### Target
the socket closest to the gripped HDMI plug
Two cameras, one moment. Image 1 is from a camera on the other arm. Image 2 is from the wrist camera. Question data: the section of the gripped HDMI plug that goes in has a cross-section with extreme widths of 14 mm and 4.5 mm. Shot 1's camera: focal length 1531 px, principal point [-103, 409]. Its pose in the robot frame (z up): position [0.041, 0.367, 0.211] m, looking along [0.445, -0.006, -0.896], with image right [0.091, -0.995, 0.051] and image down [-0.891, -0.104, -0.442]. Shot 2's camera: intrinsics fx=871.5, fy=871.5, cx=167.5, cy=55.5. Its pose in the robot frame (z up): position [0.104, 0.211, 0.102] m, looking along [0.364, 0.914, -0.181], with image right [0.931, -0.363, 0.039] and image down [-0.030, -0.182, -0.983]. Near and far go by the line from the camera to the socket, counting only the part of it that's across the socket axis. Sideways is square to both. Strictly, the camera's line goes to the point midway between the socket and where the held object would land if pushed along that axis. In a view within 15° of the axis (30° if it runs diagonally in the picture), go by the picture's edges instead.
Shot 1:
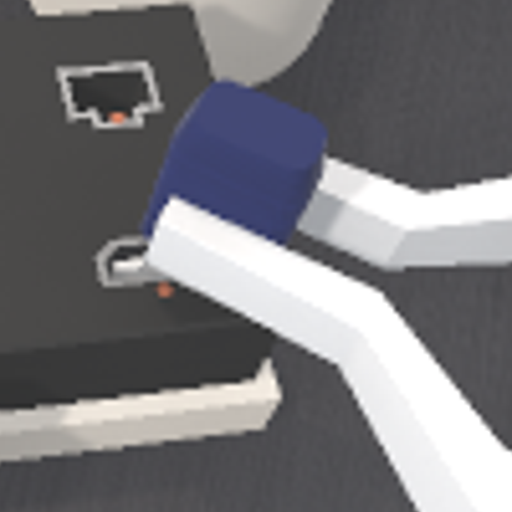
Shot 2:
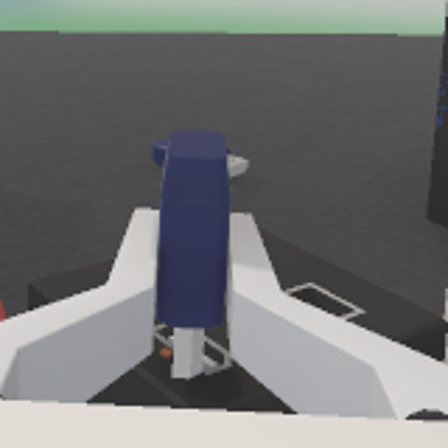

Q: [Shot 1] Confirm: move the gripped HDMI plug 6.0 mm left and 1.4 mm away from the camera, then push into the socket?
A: No. Turn the gripped HDMI plug 37 degrees counterclockwise, as seen from its rear end. Then make that move, and slide it straight in.
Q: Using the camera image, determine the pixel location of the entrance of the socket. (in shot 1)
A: [155, 258]
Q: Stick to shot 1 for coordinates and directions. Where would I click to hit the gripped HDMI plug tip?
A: [195, 276]
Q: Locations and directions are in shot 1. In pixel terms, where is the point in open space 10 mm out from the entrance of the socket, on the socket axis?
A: [170, 218]
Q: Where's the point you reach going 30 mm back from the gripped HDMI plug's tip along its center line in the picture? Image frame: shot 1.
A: [251, 146]
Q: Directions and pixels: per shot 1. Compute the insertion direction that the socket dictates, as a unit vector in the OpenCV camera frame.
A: [-0.05, 0.44, 0.90]
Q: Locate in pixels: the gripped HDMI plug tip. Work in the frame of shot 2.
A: [187, 355]
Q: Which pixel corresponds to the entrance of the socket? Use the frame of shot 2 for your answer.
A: [192, 345]
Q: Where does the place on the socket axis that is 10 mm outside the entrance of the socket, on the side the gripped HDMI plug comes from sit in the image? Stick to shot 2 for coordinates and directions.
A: [195, 288]
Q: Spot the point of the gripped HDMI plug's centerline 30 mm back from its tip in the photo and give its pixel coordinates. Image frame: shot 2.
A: [196, 172]
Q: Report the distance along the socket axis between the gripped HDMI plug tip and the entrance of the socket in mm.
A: 1.6 mm
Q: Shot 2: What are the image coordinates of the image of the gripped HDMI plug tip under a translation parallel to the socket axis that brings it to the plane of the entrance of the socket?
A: [187, 364]
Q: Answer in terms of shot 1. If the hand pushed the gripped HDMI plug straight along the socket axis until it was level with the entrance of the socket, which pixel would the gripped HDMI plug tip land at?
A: [192, 282]
